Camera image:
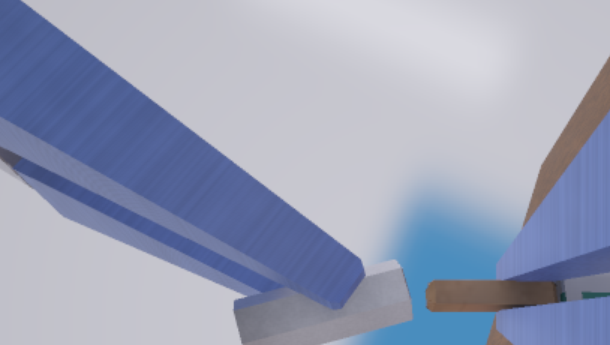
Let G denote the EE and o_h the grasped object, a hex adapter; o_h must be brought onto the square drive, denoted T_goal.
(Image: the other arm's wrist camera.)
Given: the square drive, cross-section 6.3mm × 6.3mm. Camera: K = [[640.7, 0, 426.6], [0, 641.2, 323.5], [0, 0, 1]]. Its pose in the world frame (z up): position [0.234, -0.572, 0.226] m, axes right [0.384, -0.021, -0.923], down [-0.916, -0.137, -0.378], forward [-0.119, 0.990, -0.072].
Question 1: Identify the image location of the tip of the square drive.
(427, 295)
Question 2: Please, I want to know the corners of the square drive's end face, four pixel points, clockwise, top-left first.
(428, 281), (429, 302), (426, 309), (424, 289)
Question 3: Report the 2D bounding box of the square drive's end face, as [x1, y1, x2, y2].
[424, 281, 429, 309]
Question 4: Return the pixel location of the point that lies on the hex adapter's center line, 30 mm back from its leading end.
(283, 320)
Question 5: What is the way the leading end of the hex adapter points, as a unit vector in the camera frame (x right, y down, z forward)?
[0.95, -0.26, 0.16]
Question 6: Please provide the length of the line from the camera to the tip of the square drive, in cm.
15.5 cm
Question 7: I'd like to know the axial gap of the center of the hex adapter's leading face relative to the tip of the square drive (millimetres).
5.1 mm
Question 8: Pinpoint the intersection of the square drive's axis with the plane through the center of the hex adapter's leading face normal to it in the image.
(406, 295)
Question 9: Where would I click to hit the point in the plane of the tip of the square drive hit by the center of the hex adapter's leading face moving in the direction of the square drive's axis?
(425, 289)
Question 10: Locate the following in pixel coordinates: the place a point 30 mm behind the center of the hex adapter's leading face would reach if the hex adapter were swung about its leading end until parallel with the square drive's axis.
(278, 288)
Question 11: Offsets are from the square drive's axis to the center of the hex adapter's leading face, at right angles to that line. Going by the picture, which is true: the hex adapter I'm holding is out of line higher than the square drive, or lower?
higher
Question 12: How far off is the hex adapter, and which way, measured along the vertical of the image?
1.6 mm toward the top
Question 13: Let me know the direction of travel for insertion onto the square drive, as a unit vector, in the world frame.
[0.36, 0.15, -0.92]
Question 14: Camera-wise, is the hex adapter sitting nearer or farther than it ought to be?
farther
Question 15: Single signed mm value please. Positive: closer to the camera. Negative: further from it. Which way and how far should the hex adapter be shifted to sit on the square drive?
3.1
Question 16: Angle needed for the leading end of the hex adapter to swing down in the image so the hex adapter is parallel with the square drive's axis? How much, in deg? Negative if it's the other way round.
+15
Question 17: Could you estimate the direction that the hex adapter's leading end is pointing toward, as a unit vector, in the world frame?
[0.58, 0.17, -0.79]
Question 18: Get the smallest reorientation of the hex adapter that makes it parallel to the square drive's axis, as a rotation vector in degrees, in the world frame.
[-2, 15, 2]
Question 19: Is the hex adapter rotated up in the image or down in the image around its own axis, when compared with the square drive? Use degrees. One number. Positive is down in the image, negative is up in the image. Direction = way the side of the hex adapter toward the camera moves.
-22
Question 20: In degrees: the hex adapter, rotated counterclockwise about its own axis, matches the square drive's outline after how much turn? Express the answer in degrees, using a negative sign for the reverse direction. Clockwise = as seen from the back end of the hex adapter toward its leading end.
-22
